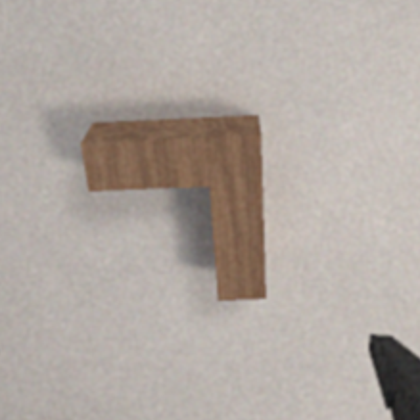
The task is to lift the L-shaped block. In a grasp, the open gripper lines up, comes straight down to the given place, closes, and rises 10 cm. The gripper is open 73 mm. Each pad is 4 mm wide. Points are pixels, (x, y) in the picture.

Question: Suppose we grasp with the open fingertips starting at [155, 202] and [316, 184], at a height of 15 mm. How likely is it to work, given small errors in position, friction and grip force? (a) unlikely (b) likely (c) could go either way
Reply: b
